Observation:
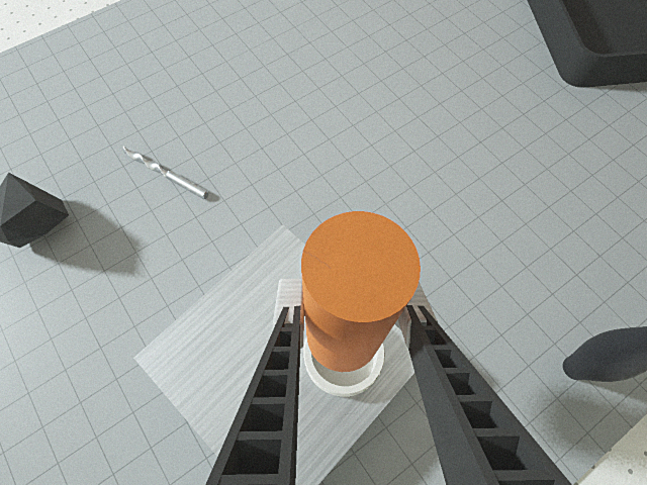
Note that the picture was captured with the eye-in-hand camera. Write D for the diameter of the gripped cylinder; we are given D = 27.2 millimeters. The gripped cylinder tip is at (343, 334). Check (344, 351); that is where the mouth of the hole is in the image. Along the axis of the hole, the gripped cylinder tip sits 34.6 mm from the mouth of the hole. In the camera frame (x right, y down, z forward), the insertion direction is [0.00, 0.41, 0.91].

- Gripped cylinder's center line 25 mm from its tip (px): (347, 316)
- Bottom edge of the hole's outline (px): (345, 386)
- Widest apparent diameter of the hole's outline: 68 px
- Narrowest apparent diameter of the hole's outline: 66 px
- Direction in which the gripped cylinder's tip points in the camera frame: [-0.02, 0.41, 0.91]
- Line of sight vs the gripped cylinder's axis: 13°
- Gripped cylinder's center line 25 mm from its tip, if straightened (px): (346, 316)
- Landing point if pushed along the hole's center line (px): (340, 352)

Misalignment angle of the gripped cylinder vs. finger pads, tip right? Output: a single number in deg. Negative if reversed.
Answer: 0

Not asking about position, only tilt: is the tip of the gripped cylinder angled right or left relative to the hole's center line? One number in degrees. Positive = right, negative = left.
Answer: -1

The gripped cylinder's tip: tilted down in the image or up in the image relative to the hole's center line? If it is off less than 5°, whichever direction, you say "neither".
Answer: neither
